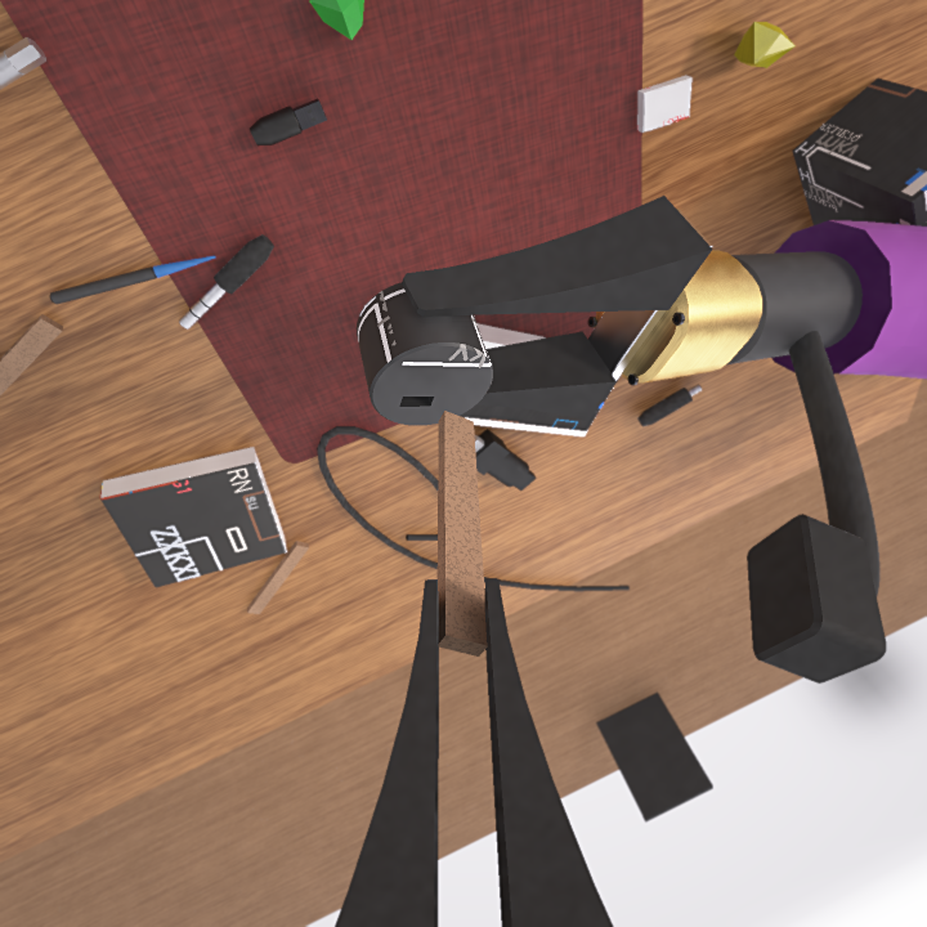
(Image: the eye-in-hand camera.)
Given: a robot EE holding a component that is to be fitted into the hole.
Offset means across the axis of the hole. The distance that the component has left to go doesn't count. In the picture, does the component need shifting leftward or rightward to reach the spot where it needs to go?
It needs shifting leftward.
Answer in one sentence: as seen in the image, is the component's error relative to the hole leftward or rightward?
Its error is rightward.
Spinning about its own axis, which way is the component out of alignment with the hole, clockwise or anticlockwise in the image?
It's out clockwise.
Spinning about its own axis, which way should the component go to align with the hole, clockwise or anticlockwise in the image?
It should go anticlockwise.
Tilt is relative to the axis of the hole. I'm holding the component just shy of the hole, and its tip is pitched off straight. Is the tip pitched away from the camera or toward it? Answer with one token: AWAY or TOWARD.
AWAY
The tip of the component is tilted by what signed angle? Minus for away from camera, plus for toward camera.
-19.5°
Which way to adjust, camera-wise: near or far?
Far.
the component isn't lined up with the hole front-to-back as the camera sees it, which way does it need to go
back, away from the camera
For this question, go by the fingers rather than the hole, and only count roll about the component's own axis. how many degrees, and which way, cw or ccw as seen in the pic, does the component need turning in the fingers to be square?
25.7° ccw
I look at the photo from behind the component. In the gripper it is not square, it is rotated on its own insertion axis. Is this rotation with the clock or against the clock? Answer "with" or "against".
with
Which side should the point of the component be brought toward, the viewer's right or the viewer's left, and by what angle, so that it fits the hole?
The viewer's left, 9.5°
